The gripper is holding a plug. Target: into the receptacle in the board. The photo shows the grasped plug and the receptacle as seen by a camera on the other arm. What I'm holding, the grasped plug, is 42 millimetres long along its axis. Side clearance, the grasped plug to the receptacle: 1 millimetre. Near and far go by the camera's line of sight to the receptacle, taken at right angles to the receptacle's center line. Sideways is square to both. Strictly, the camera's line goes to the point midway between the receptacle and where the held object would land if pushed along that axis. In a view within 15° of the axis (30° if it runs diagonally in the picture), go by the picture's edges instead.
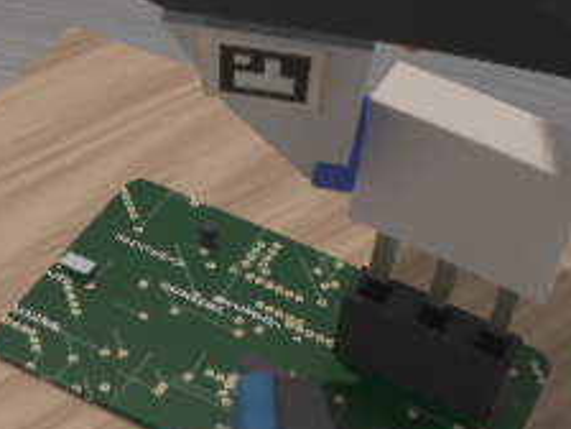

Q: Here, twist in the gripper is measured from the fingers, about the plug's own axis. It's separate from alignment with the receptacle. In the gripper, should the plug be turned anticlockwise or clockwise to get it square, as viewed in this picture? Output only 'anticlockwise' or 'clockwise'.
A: anticlockwise
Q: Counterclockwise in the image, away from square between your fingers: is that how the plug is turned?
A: No
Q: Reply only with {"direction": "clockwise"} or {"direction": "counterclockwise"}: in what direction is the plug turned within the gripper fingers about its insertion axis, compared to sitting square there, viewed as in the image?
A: {"direction": "clockwise"}
